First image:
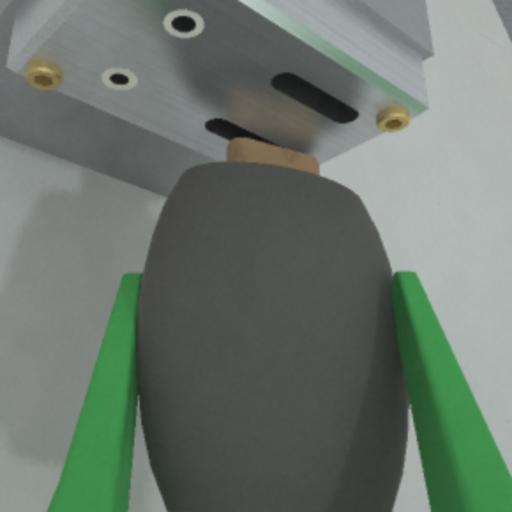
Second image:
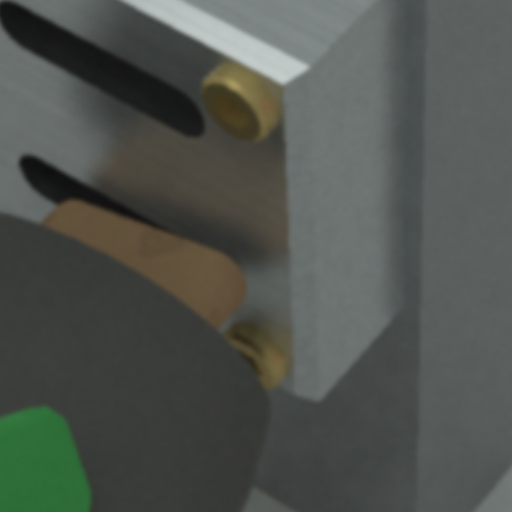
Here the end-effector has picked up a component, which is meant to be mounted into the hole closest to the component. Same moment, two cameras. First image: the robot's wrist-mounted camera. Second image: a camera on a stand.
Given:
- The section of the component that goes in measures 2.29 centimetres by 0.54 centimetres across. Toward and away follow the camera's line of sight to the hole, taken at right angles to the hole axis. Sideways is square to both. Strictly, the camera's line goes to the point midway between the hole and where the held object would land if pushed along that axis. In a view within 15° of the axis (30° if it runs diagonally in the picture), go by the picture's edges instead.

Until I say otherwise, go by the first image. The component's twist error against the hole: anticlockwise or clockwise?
The twist error is anticlockwise.
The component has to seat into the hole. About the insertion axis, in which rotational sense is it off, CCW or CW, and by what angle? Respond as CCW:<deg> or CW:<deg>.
CCW:14
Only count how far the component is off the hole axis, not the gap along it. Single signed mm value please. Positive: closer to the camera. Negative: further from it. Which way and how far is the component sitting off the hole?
-2.7
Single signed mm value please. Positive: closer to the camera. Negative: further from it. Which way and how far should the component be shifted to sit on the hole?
2.7
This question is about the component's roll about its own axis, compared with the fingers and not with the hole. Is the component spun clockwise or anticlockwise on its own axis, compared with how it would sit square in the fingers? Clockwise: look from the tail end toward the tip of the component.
Clockwise
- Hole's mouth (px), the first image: (248, 140)
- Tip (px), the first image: (273, 152)
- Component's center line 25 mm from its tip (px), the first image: (277, 255)
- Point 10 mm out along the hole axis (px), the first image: (248, 179)
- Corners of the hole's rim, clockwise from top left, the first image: (199, 126), (216, 115), (293, 152), (275, 162)
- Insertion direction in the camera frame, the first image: [0.00, -0.90, 0.43]
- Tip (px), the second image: (154, 246)
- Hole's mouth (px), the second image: (115, 219)
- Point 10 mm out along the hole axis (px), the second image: (47, 289)
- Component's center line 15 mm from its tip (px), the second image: (49, 354)
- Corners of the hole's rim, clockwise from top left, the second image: (17, 145), (212, 255), (215, 295), (23, 186)
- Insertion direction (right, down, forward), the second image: [0.62, -0.63, 0.47]
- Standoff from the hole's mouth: 1.7 mm
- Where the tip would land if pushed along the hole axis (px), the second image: (165, 234)
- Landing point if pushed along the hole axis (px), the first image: (273, 146)
